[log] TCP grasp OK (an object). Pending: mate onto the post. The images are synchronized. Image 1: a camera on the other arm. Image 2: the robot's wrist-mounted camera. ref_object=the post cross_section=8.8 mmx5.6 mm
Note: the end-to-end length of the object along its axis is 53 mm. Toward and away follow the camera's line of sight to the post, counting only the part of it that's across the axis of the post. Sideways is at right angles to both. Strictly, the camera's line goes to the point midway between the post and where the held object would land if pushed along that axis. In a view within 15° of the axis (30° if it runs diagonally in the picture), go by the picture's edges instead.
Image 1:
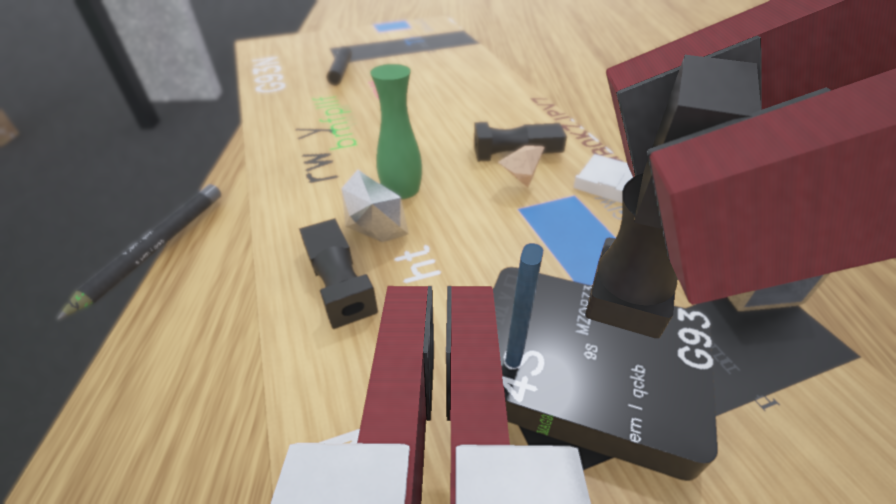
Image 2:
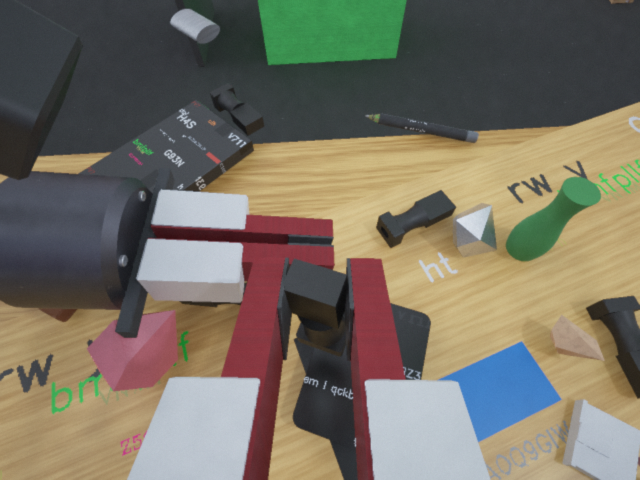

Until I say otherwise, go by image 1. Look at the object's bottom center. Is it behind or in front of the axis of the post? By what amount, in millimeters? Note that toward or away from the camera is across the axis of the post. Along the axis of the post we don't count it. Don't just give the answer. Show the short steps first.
Image 1: bottom at [627, 296], post at [532, 253]
Image 2: bottom at [326, 330], post at [361, 287]
Let g be the gap along the axis, d the offset away from image 1's camera, and s the offset to the right in image 1
s ≈ 24.9 mm
In image 1 it looks -6.5 mm out along the axis: 0.74 g + 0.67 d - 0.09 s = -6.5
In image 2 it looks -10.4 mm across the axis (right is positive): 1.0 d - 0.08 s = -10.4
Solving: g = 1.9 mm, d = -8.4 mm
Final answer: in front, 8.4 mm

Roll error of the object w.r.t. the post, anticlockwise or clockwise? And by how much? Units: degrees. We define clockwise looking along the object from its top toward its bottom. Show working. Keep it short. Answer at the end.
Across its bottom, its midline runs from [591, 287] to [663, 306]
Matched to the post, that would run from [591, 288] to [664, 305]
So it's rolled about 2° clockwise
Final answer: clockwise, 2°

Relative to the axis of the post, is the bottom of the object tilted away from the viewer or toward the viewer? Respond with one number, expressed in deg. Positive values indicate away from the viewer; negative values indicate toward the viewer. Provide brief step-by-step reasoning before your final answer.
If it were straight, the object would be seen about 46° from end-on
It's seen about 42° from end-on
Its top leans 46 - 42 = 4° toward the viewer, so its bottom points away from the viewer
Final answer: 4

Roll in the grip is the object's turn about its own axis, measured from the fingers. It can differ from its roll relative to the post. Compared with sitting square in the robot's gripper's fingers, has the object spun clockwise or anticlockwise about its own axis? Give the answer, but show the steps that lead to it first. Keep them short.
Across its bottom, its midline runs from [591, 287] to [663, 306]
Square in the fingers, that would run from [591, 296] to [662, 297]
So it's rolled about 20° clockwise
Final answer: clockwise
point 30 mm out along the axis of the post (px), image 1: [548, 154]
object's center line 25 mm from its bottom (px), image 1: [660, 218]
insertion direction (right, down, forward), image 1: [0.01, 0.72, 0.70]
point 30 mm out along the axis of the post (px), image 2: [368, 258]
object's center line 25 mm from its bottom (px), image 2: [321, 311]
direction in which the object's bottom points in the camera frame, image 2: [0.08, 0.51, 0.86]
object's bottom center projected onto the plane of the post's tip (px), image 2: [326, 332]
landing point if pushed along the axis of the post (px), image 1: [624, 301]
